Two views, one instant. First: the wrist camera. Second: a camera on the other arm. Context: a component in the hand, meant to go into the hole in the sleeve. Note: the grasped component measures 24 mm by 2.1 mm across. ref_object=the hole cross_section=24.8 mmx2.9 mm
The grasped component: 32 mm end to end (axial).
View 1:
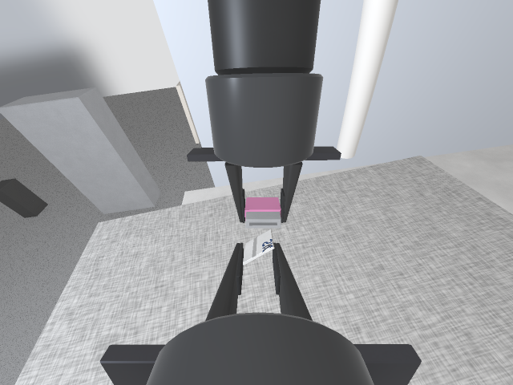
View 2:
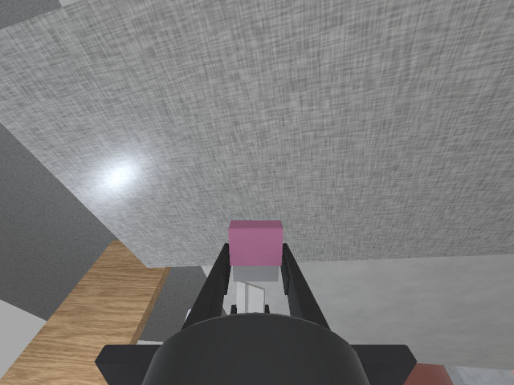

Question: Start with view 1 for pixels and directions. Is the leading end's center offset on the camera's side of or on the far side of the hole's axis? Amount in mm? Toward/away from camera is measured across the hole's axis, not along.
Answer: 5.0 mm to the far side
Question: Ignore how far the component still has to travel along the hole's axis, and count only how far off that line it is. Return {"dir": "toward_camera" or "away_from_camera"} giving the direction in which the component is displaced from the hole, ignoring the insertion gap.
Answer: {"dir": "away_from_camera"}
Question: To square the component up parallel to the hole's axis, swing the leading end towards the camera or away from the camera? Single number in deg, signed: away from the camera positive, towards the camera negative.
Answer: -15.2
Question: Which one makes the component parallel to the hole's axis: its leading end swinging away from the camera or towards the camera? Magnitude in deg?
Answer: 15.2° towards
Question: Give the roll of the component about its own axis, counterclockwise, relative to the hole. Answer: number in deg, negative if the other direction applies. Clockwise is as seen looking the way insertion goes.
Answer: 30.6
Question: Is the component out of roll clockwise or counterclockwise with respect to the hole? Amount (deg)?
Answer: 30.6° counterclockwise
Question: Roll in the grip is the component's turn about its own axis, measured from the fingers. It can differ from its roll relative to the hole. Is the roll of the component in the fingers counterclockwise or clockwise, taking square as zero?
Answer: Counterclockwise
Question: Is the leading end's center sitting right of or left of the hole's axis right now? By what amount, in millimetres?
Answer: 4.1 mm left
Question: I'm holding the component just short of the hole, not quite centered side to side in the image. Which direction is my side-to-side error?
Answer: Leftward.
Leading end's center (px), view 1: (258, 237)
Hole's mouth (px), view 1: (263, 224)
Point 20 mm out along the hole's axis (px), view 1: (263, 238)
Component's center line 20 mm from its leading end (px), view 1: (258, 247)
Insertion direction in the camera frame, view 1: [0.01, -0.39, 0.92]
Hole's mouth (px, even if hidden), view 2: (255, 276)
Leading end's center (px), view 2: (250, 284)
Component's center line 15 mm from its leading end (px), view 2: (250, 303)
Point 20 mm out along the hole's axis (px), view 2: (255, 298)
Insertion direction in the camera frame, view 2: [0.00, -0.95, -0.31]
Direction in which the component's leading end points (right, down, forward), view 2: [0.02, -1.00, -0.05]
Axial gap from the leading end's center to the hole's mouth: 11.7 mm
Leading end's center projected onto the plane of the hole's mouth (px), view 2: (250, 271)
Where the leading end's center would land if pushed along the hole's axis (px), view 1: (258, 228)
